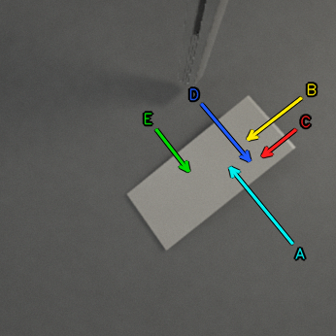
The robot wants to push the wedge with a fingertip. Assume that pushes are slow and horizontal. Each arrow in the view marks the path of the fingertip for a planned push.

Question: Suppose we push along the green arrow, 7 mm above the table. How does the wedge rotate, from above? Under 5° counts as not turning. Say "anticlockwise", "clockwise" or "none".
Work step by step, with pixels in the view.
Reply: The push goes from [156, 130] to [188, 170].
In the view, it goes mostly down.
The center of mass is at [223, 160].
The push's line passes left of the center of mass.
Pushing down, left of the center of mass, turns it counterclockwise.
Answer: anticlockwise
